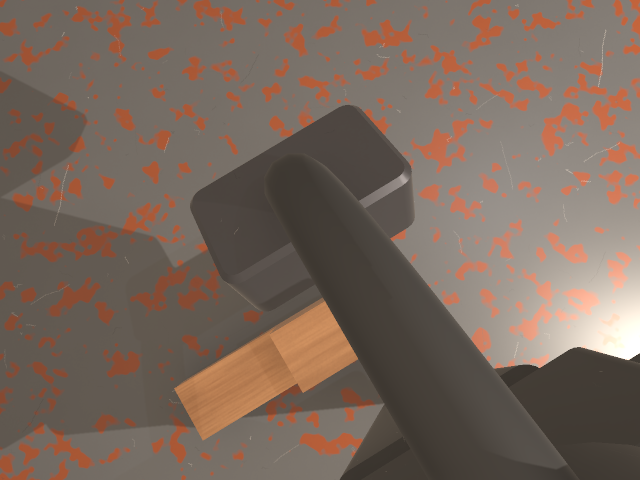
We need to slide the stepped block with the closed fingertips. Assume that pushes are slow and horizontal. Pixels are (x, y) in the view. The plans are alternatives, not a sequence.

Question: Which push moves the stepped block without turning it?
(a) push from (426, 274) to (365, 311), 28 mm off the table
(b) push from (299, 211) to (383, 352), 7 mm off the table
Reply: (a)
